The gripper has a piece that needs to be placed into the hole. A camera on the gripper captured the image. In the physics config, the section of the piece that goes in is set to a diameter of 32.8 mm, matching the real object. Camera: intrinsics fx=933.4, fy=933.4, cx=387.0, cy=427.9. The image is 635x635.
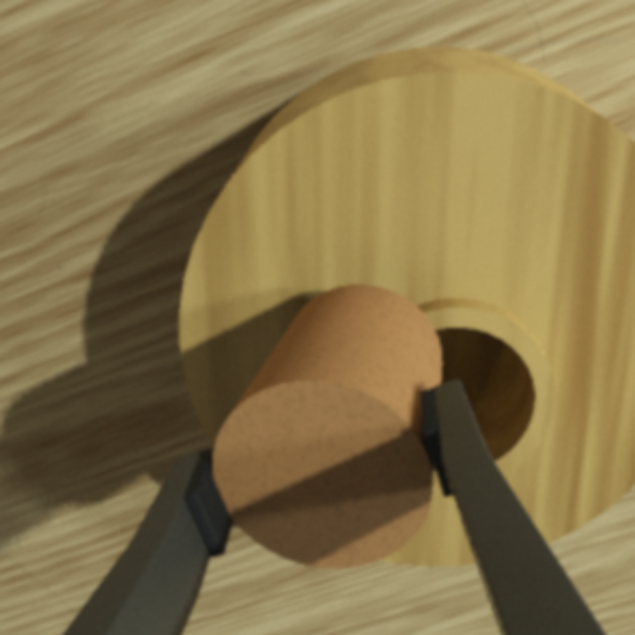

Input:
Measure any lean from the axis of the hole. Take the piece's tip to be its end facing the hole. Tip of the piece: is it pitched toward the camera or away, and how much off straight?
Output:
Toward, 2°
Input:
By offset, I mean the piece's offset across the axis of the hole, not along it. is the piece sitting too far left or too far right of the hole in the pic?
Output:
too far left
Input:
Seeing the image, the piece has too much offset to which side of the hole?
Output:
The left
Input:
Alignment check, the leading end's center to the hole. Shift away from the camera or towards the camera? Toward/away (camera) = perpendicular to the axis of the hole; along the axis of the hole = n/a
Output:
Away
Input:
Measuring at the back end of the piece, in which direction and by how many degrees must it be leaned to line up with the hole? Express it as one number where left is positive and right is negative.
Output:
-8°
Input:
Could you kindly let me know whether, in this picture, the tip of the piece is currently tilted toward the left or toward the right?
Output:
The tip is tilted toward the right.
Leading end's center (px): (363, 358)
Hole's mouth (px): (454, 402)
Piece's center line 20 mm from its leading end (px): (346, 406)
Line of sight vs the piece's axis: 27 deg
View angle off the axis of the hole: 26 deg
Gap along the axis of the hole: 4.6 mm
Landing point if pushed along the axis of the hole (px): (364, 349)
